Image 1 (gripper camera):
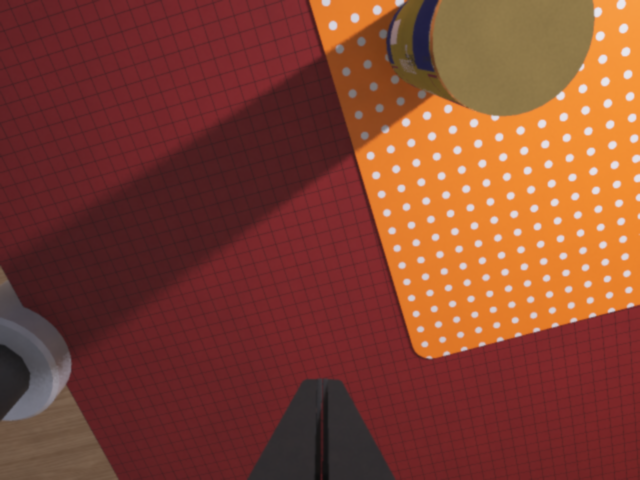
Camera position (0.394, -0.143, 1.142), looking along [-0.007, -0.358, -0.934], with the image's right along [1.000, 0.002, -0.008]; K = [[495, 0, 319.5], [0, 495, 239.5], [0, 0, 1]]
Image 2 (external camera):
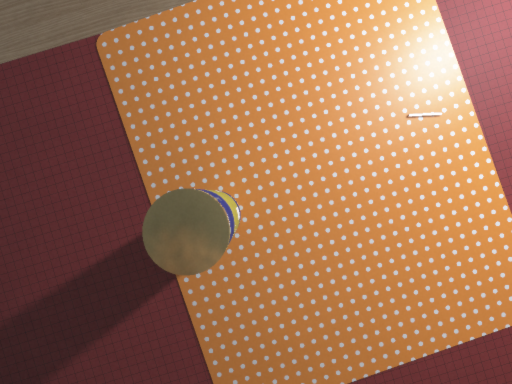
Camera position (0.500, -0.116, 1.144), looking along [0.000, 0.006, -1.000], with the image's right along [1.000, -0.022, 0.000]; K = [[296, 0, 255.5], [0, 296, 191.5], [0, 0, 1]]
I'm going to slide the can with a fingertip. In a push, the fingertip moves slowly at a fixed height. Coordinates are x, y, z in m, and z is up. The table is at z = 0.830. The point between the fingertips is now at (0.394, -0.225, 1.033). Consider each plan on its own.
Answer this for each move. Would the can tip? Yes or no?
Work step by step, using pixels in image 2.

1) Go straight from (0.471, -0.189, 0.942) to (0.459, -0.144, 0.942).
Center of mass: (204, 221)
Path: (215, 302) to (196, 237)
The push is 0.112 m up, and the edge of the base is 0.026 m past the center of mass.
Tipping takes table friction over about 0.2, and most tables have more.
Answer: Yes

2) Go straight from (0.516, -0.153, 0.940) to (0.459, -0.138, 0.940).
Center of mass: (204, 221)
Path: (280, 247) to (196, 227)
The push is 0.110 m up, and the edge of the base is 0.026 m past the center of mass.
Tipping takes table friction over about 0.2, and most tables have more.
Answer: Yes
